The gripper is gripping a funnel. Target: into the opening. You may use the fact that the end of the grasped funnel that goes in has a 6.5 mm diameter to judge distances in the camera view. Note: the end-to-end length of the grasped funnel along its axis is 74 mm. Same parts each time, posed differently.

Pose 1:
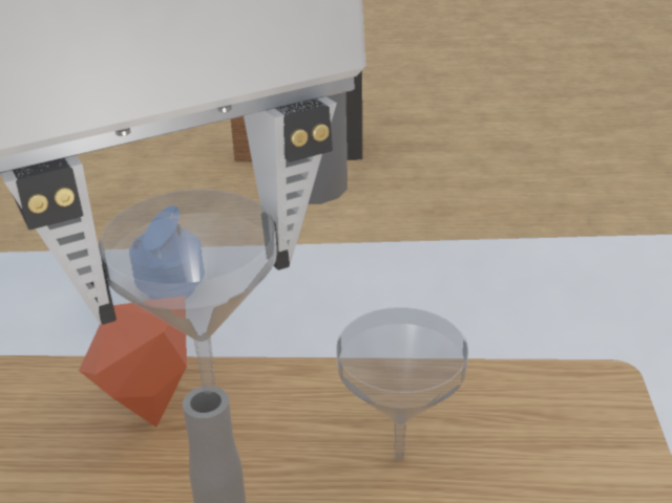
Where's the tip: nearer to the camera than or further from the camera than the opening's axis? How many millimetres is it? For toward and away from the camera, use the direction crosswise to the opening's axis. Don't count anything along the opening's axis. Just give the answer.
further, 1 mm

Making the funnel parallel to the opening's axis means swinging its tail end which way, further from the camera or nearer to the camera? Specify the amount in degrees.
0 deg
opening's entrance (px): (205, 401)

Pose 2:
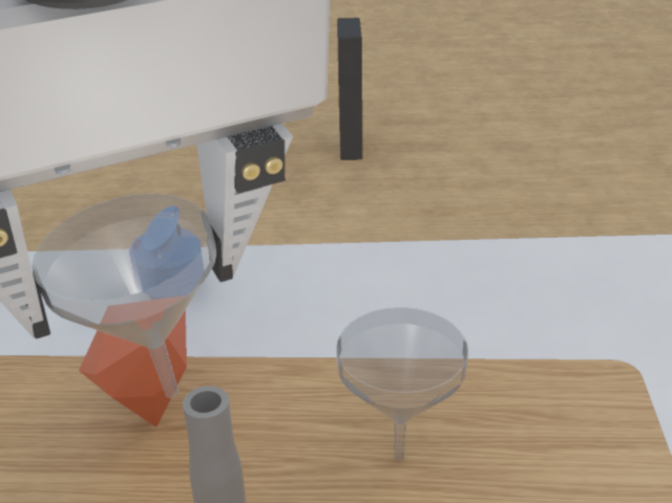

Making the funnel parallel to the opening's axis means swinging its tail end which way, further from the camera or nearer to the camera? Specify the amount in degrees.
further, 2 deg
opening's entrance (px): (205, 401)

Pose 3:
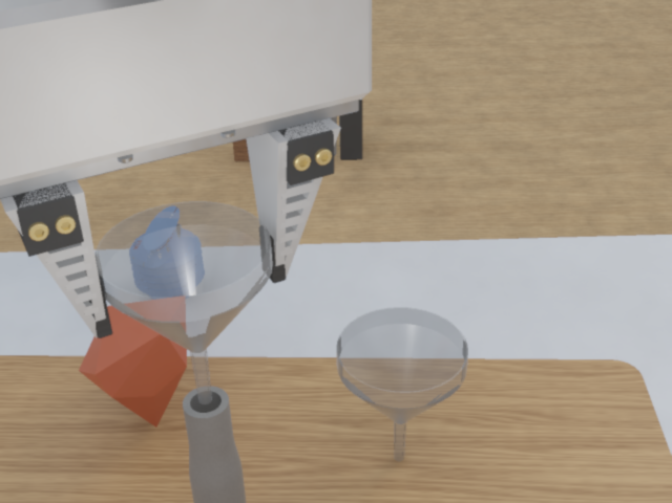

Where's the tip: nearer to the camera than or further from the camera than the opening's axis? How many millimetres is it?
0 mm

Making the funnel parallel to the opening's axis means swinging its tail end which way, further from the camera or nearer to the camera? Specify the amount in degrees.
0 deg
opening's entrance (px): (205, 401)

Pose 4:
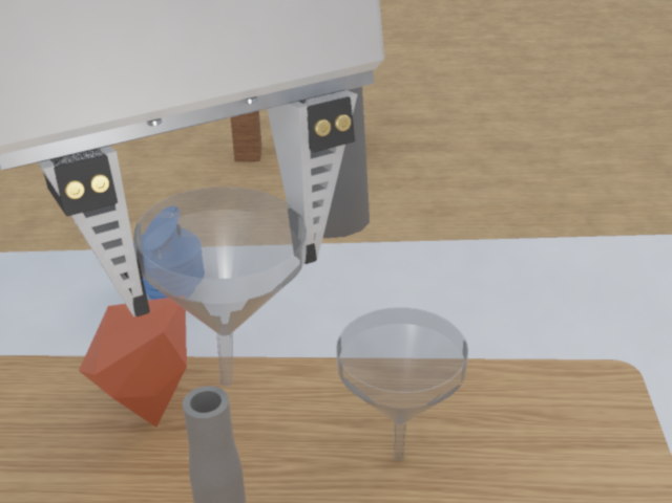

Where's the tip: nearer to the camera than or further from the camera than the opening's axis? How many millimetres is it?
further, 7 mm

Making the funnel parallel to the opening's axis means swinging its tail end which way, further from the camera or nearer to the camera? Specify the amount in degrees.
further, 1 deg
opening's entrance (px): (205, 401)

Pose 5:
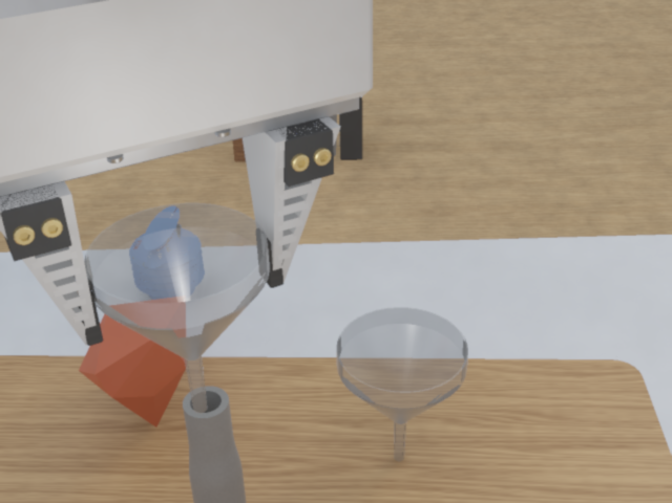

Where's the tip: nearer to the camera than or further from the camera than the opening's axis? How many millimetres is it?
nearer, 10 mm

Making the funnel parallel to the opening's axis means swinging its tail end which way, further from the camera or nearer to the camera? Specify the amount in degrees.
0 deg
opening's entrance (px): (205, 401)
